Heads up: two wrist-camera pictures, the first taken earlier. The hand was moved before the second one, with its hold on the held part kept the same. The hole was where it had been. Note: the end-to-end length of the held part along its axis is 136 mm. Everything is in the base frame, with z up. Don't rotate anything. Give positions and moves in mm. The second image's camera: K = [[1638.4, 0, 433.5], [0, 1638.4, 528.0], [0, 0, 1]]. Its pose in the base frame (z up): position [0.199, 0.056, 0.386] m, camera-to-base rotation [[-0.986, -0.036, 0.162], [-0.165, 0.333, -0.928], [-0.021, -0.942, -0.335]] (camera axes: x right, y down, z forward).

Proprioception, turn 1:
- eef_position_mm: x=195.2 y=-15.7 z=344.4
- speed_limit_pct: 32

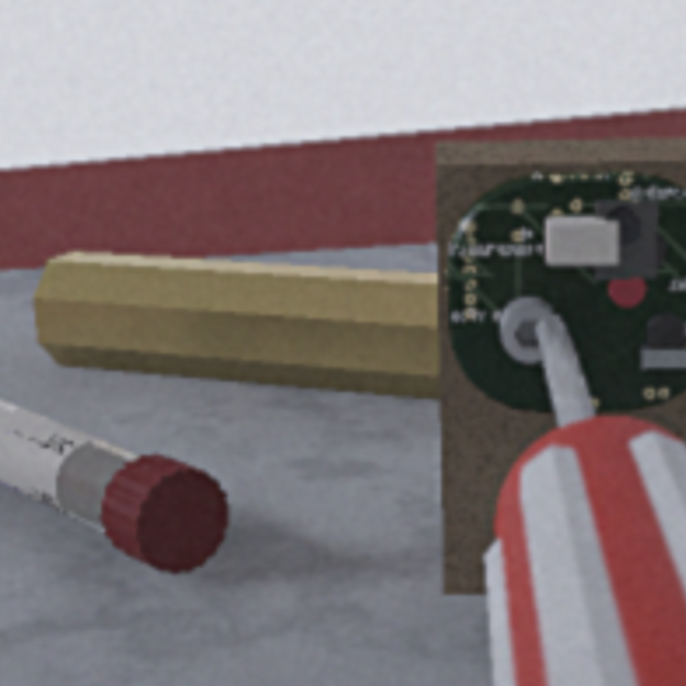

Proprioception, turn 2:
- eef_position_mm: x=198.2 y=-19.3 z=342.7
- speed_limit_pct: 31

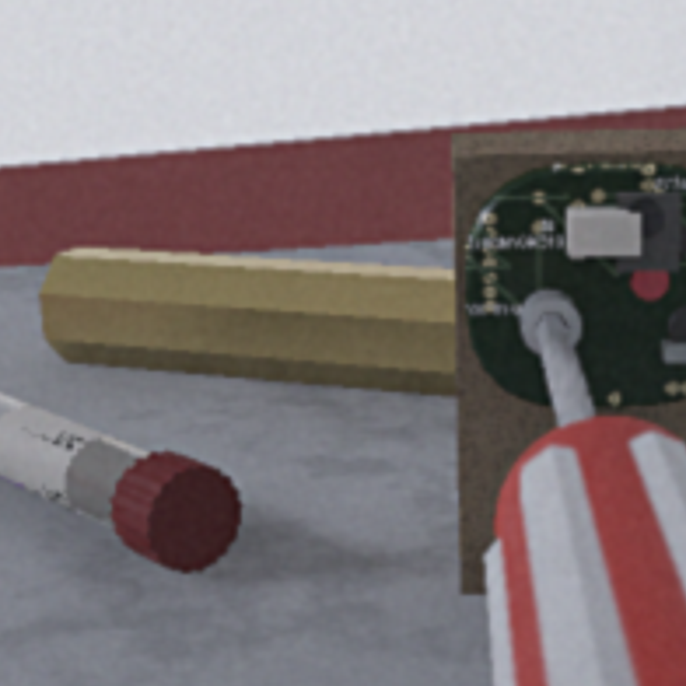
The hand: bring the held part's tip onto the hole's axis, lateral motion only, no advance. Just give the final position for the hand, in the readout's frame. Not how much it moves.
x=198.1 y=-19.3 z=342.7
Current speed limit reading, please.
31%
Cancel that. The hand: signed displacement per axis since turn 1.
x=3.0 y=-3.6 z=-1.7
